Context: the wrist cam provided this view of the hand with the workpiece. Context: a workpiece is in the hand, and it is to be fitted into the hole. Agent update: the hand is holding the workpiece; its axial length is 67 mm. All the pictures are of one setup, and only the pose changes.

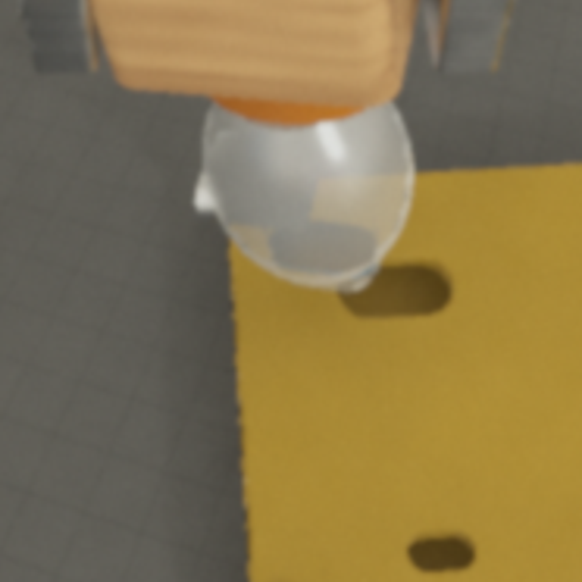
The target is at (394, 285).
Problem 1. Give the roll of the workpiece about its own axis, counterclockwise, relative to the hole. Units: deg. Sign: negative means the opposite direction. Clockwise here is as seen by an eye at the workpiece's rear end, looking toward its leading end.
-19
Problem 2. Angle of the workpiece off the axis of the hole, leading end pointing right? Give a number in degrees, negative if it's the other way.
10
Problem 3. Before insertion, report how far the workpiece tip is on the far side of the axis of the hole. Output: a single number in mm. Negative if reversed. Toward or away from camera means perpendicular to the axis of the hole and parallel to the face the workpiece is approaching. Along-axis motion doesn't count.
-3
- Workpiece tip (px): (327, 269)
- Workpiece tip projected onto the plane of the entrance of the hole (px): (325, 290)

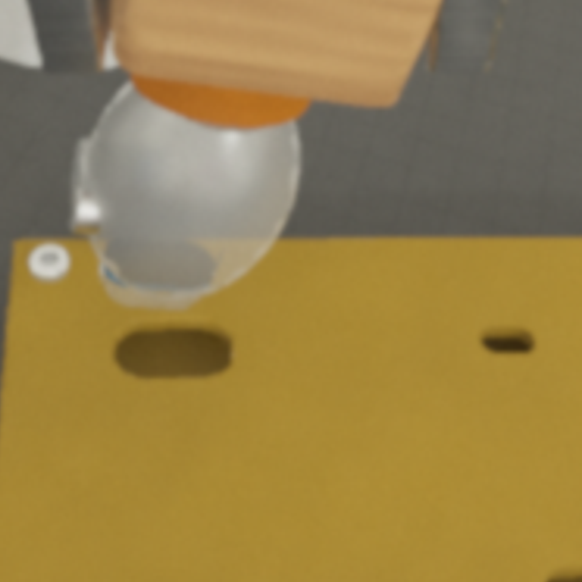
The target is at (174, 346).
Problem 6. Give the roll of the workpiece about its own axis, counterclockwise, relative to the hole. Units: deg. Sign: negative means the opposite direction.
1
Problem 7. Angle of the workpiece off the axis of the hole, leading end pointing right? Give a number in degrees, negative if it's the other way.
-9
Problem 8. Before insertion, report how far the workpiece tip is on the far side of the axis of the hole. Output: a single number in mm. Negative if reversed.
2
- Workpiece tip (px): (151, 288)
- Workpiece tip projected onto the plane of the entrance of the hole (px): (147, 331)

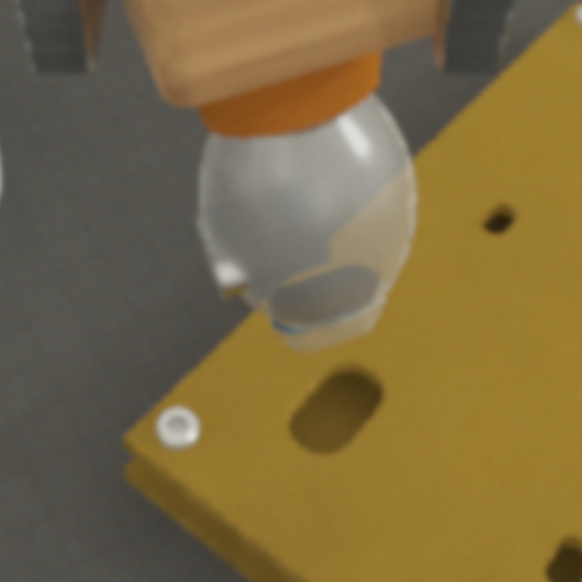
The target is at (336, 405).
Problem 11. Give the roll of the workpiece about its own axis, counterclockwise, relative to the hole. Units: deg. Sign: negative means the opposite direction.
-34
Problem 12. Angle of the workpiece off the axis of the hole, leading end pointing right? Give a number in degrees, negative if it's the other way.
11
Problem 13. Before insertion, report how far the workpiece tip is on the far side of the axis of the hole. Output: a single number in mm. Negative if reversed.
-2
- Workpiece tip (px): (329, 326)
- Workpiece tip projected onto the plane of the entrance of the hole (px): (320, 413)

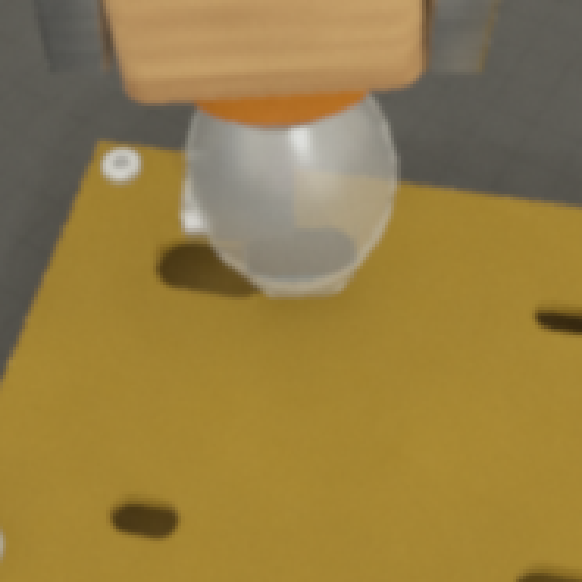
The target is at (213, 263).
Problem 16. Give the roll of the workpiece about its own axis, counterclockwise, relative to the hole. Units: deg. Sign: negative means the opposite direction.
11
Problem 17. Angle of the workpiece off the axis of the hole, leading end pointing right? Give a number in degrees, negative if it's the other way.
4
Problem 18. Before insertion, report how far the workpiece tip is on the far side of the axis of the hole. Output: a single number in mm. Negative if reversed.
-3
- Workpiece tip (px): (302, 277)
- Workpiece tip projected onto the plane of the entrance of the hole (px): (302, 280)

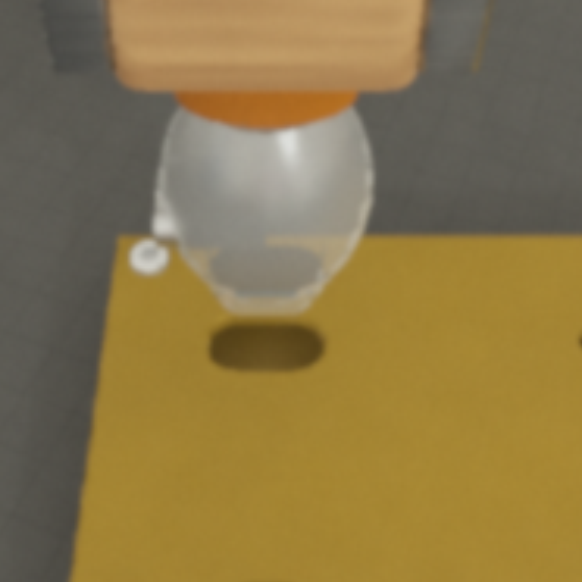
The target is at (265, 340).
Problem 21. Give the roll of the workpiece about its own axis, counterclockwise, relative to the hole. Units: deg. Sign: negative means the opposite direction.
0
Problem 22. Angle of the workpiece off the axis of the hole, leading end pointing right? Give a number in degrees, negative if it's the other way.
0
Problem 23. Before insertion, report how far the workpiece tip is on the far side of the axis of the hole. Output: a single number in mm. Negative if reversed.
0
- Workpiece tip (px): (265, 295)
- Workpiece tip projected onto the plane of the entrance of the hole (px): (265, 340)
